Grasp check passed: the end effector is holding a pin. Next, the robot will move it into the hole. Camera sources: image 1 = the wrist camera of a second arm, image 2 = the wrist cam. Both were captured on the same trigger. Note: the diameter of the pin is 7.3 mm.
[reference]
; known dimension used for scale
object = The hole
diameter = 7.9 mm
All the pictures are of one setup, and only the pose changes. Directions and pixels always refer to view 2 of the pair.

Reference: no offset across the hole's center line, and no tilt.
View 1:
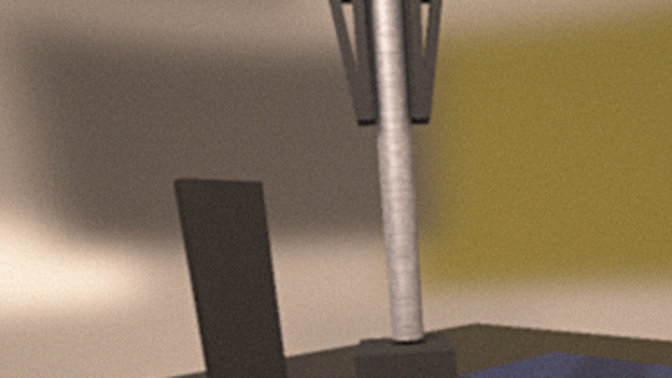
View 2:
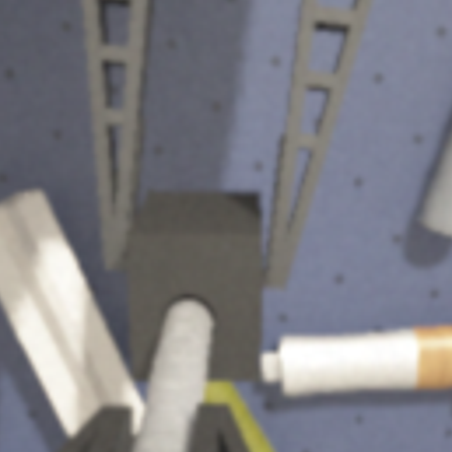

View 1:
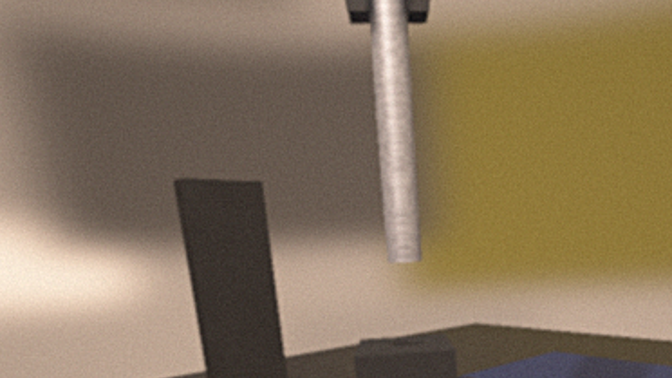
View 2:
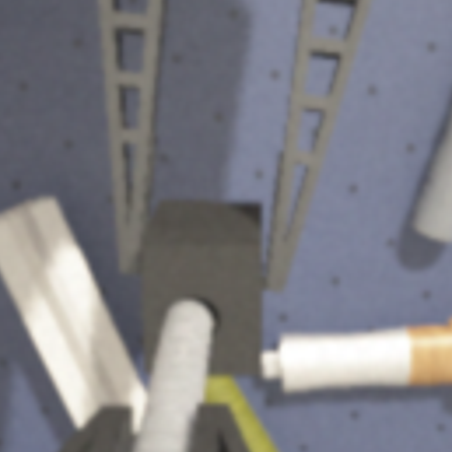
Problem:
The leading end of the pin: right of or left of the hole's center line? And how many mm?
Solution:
1 mm left

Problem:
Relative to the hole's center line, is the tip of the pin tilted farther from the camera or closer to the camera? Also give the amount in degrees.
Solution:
0°

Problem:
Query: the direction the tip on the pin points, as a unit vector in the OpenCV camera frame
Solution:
[0.01, -0.38, 0.92]

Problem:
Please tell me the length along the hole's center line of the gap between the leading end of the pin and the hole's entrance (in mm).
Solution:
18

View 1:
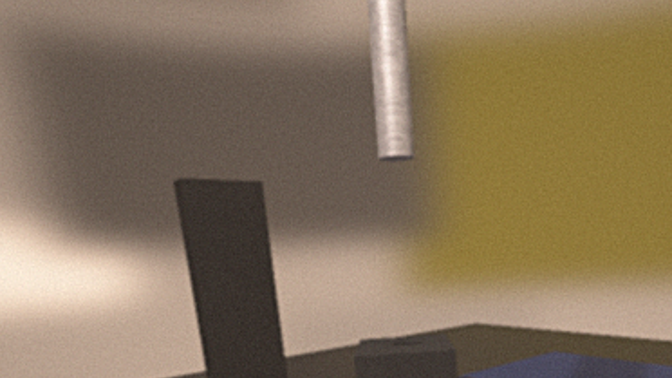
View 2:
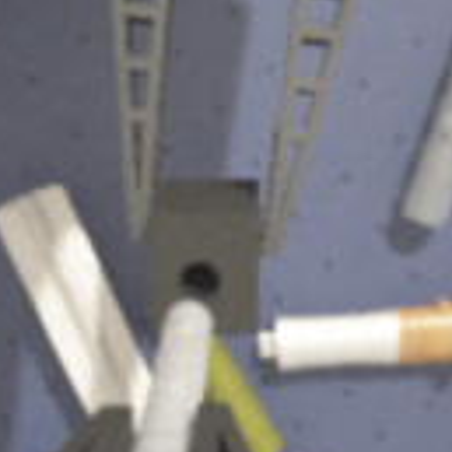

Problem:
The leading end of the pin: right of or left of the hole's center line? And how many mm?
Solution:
0 mm

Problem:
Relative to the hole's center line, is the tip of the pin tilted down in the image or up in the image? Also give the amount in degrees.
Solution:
0°

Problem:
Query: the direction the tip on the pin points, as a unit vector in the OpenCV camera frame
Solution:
[0.01, -0.38, 0.92]

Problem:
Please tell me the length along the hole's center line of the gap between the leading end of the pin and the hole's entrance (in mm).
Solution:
39

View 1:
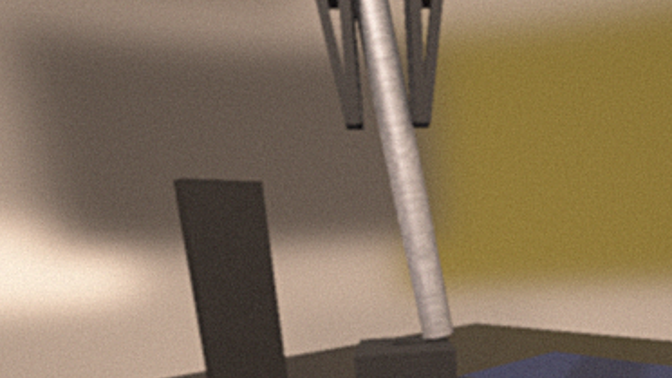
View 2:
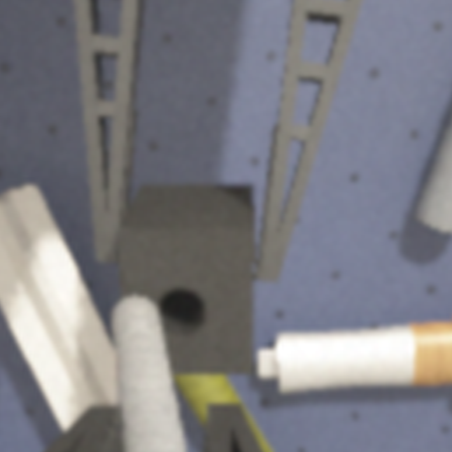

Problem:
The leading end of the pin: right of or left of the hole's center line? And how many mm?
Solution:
7 mm left

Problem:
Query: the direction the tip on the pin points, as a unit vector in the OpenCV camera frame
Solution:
[-0.14, -0.40, 0.91]

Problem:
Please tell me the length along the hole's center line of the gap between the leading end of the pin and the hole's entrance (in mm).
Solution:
1
